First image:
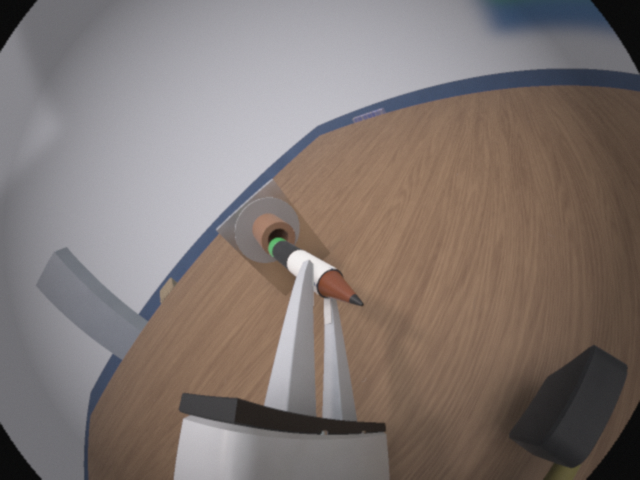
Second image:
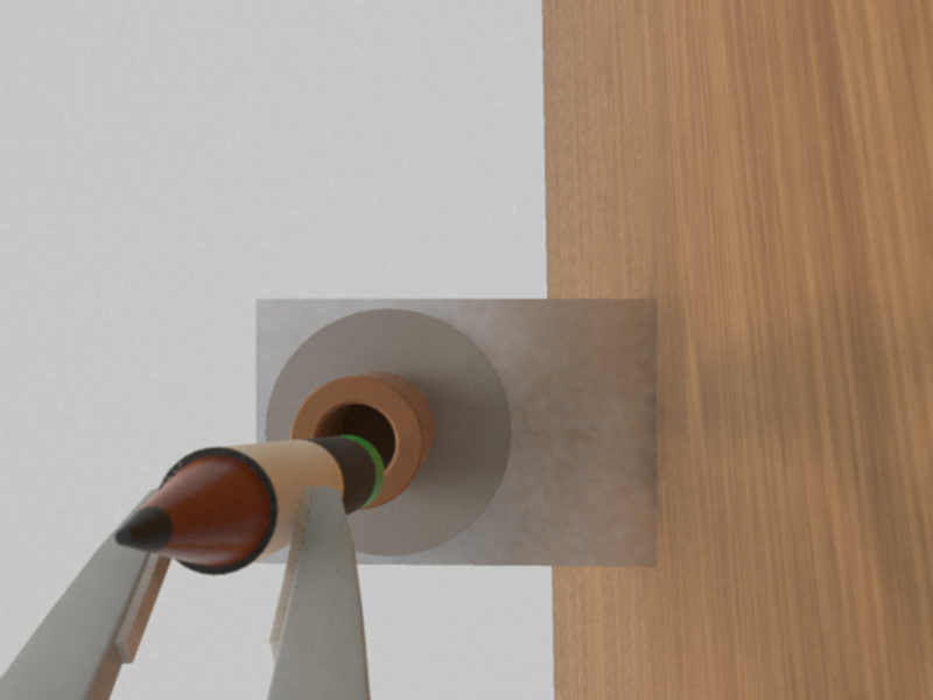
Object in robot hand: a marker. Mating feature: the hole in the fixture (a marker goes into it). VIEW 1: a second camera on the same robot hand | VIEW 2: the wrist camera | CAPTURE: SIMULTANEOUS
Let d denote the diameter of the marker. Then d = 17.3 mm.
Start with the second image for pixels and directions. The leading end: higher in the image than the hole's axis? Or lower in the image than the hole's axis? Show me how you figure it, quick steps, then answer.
Leading end at (347, 473), hole at (356, 443)
Gap along the axis ≈ 11.1 mm
Pushed straight in, it lands at (355, 466)
Its miss has a component of 23.1 px down in the image
Scale that way ≈ 4.1 px/mm
Offset = 23.1 / 4.1 = 5.6 mm
=> Lower
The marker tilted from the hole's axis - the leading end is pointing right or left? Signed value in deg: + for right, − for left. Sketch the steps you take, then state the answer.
Leading end at (347, 473)
50 mm back along its center line: (285, 490)
If it were straight, that would be at (299, 515)
The difference has a component of 14.0 px left
At about 5.72 px/mm, that's 14.0 / 5.72 = 2.4 mm
Its rear end leans asin(2.4 / 50) = 3° that way, so its leading end points right
=> 3
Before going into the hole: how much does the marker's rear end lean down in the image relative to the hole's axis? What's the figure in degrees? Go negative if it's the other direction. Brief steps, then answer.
Leading end at (347, 473)
50 mm back along its center line: (285, 490)
If it were straight, that would be at (299, 515)
The difference has a component of 24.1 px up in the image
At about 5.75 px/mm, that's 24.1 / 5.75 = 4.2 mm
Its rear end leans asin(4.2 / 50) = 5° that way, so its leading end points down in the image
=> -5
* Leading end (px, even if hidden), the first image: (277, 247)
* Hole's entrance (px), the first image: (278, 239)
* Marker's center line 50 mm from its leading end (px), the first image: (303, 265)
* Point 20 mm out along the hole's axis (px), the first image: (286, 246)
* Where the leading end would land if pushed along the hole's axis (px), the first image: (274, 243)
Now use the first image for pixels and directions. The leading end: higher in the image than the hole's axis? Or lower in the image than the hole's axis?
Lower
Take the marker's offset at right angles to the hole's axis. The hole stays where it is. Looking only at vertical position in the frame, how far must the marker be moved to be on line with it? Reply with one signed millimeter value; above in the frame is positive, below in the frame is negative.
+3.2 mm
